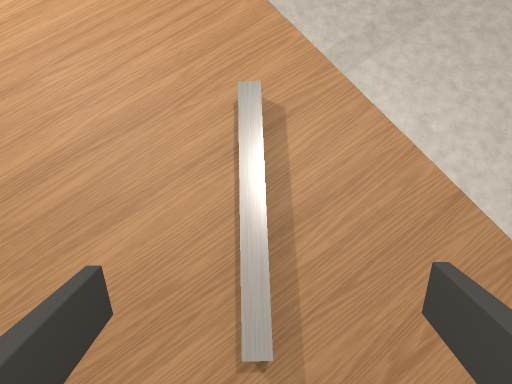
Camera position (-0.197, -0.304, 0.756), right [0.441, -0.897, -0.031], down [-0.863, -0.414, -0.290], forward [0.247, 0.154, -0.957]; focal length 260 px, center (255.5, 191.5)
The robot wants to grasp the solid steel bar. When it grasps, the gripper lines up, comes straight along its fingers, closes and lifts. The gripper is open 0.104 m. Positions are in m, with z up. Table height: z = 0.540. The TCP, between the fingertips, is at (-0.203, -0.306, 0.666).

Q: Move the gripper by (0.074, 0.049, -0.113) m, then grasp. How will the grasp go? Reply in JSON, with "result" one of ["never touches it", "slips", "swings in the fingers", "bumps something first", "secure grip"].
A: {"result": "secure grip"}

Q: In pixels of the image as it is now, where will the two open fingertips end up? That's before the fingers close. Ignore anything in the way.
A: (188, 170) and (312, 167)

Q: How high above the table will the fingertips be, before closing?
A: 0.013 m

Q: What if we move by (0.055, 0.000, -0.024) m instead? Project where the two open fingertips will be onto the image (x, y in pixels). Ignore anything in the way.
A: (204, 176) and (429, 171)

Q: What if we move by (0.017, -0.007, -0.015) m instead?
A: (167, 256) and (434, 253)

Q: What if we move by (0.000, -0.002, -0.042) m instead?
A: (160, 286) and (378, 284)

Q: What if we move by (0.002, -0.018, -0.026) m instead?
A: (180, 301) and (433, 299)

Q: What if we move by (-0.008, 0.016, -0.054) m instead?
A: (132, 282) and (329, 281)
